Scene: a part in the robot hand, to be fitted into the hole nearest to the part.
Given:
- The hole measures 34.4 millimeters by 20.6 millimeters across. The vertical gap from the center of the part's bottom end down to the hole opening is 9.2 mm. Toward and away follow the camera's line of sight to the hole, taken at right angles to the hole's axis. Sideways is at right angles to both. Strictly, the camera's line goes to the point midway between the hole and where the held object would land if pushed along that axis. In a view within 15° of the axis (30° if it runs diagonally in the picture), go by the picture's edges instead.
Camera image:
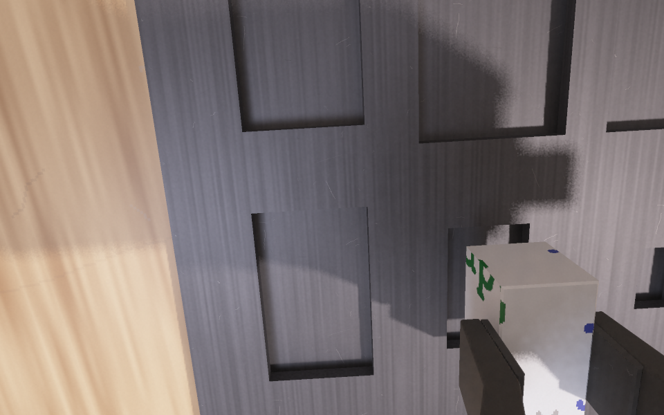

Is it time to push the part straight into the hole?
Yes. It's lined up and straight, so slide it straight in.
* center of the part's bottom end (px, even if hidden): x=502, y=305
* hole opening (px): x=486, y=288
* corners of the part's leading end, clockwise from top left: x=467, y=247, x=542, y=242, x=534, y=359, x=464, y=364
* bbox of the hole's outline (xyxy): [446, 223, 529, 348]
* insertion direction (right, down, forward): [-0.02, -0.26, 0.96]
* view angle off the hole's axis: 32 deg
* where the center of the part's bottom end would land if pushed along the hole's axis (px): x=488, y=288
